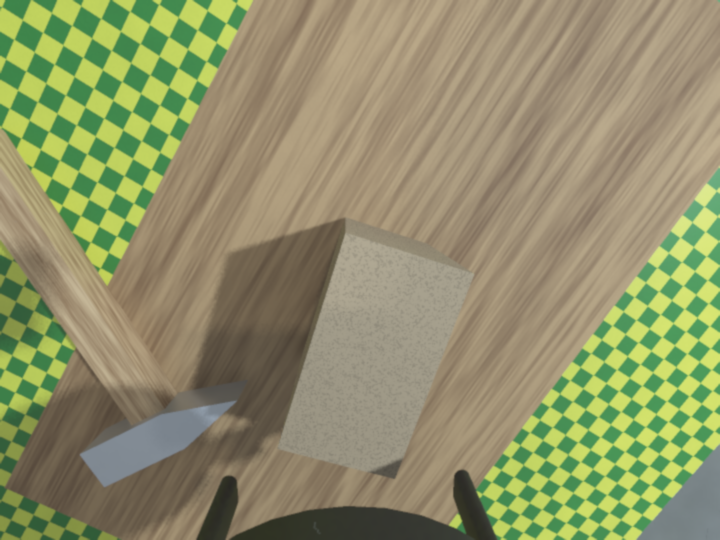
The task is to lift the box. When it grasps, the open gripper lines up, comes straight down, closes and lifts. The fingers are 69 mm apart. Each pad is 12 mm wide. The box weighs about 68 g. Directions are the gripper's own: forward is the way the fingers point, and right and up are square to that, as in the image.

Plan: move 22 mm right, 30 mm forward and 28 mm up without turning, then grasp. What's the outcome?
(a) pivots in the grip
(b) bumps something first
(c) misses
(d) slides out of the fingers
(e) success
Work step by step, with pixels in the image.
Open fingertips: (313, 364) and (490, 362)
Their height above the table: 60 mm
Way in: a finger hits the box at (304, 371).
Answer: b
